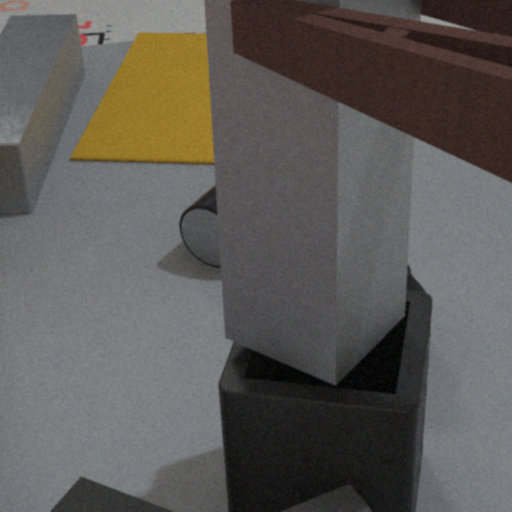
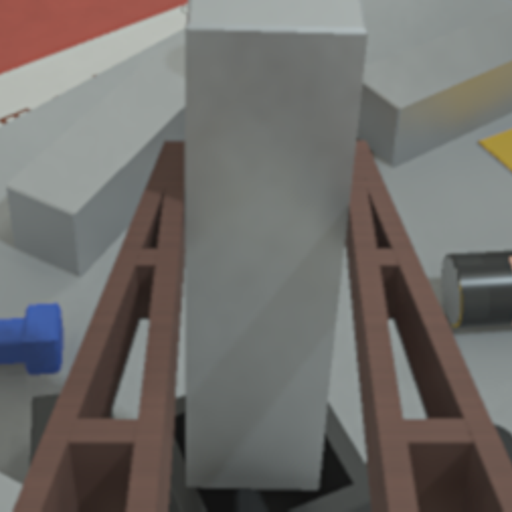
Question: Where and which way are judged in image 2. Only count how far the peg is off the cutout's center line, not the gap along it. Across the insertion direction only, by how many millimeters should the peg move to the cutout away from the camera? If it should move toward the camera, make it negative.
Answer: -2.7 mm

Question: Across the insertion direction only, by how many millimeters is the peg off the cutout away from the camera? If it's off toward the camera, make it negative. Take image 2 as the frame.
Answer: +2.7 mm

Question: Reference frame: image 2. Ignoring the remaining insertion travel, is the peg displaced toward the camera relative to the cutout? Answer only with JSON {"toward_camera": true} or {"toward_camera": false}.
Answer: {"toward_camera": false}

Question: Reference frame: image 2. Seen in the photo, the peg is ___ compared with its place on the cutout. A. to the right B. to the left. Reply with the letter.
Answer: B

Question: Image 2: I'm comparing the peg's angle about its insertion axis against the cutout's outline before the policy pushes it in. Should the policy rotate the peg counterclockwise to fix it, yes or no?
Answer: Yes.

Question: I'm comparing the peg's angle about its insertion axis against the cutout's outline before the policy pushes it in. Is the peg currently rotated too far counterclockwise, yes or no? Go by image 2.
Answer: No.
